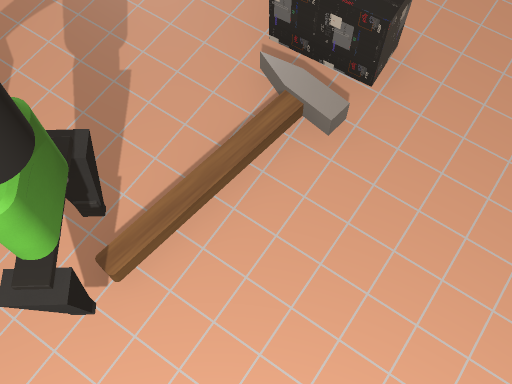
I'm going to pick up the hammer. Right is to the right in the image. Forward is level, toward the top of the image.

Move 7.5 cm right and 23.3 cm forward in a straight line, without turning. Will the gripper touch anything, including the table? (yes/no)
no
